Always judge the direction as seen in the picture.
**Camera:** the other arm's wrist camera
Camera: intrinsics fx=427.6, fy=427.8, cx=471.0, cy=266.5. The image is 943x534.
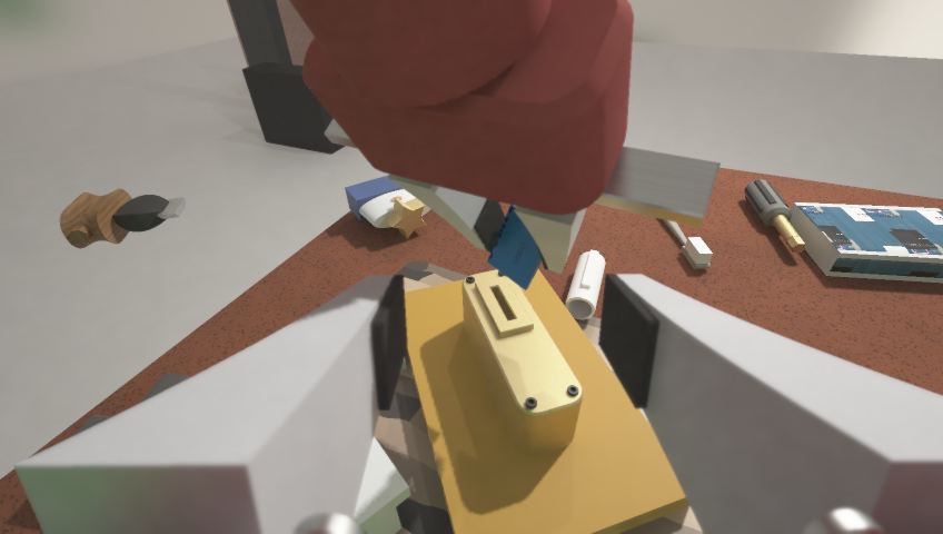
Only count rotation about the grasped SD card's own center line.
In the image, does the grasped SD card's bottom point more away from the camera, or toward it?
Away

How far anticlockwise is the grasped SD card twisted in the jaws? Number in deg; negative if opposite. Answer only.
-9
